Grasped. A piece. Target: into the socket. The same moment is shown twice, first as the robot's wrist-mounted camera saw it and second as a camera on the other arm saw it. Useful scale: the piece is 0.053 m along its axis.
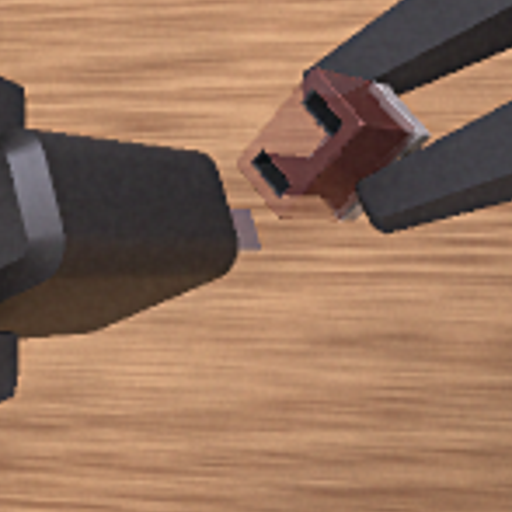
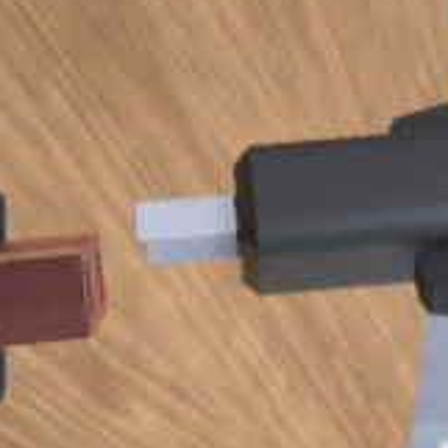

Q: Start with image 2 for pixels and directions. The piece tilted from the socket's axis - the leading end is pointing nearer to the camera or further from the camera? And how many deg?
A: Further, 1°
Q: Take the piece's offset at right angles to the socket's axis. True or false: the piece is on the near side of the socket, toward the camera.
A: False
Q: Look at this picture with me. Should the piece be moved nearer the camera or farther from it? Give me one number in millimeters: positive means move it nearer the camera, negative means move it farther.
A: +17.3 mm
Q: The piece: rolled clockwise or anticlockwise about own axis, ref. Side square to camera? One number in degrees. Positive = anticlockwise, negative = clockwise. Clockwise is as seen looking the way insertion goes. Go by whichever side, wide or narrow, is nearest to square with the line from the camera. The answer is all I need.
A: -18
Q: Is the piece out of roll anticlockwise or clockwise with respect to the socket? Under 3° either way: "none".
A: Clockwise
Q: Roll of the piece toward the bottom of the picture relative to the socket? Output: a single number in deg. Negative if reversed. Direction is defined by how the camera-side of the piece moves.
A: -23
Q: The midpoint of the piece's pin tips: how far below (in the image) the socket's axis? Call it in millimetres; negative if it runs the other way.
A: -6.3
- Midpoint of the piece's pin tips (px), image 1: (221, 246)
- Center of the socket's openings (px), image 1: (296, 143)
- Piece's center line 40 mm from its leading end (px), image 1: (24, 242)
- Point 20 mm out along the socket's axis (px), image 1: (216, 133)
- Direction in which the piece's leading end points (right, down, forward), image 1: [0.52, 0.03, 0.85]
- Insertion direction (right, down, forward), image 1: [0.52, 0.02, 0.85]
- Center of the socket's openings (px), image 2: (95, 281)
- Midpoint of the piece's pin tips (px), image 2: (139, 236)
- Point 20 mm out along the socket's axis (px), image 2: (231, 268)
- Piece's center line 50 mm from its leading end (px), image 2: (440, 209)
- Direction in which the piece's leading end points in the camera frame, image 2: [-1.00, 0.09, -0.02]
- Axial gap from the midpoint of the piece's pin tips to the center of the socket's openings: 5.5 mm
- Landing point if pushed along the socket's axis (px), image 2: (105, 239)
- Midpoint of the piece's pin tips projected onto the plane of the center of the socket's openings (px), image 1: (242, 245)
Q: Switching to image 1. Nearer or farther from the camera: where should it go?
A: nearer
